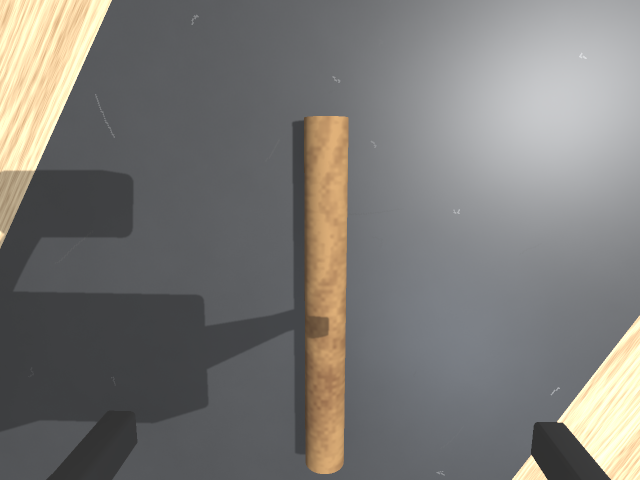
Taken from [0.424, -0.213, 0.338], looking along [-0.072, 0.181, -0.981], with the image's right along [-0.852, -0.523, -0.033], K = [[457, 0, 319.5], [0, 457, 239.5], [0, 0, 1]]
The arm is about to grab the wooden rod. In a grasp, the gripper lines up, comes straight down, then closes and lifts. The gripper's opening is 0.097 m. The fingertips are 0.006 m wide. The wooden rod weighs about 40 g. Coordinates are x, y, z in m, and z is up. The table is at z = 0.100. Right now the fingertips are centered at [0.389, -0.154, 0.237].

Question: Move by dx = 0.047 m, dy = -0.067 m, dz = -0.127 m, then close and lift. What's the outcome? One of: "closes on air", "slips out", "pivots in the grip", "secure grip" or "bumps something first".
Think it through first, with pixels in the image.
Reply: Open fingertips: [225, 120] and [425, 121]
Their height above the table: 0.009 m
Way in: clear.
The fingers overlap it by 0.012 m from their tips.
Width at the pads: 0.021 m
Once gripped, the pads press on it head-on.
Weight: about 40 g
Center of mass: [325, 302], 0.092 m horizontally from the middle of where it's gripped
The pads can hold that.
Answer: secure grip
